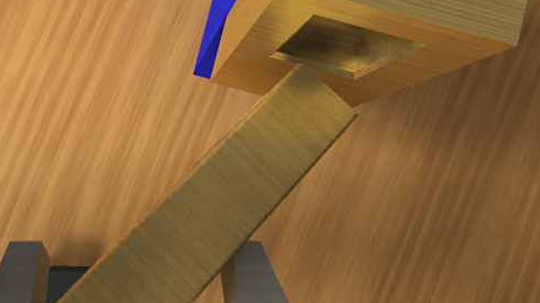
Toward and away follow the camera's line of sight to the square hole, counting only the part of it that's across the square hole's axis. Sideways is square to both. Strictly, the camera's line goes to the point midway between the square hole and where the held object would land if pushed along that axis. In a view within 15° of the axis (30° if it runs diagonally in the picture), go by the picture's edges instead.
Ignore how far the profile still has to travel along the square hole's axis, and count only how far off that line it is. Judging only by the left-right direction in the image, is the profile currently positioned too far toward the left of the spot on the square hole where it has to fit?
Yes

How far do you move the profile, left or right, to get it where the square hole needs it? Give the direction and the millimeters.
4 mm right

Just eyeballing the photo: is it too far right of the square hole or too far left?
It's too far left.

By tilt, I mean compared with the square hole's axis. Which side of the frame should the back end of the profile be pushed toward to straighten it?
Right

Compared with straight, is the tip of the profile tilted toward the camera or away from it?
The tip is tilted 26° away from the camera.

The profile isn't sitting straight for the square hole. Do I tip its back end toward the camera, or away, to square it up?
Away

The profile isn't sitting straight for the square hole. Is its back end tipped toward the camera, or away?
Toward

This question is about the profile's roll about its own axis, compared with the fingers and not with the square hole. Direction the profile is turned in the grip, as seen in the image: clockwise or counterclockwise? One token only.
clockwise

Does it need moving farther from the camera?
No.

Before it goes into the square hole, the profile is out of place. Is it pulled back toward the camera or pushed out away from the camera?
Pushed out

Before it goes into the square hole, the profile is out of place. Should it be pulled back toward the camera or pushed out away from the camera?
Pulled back
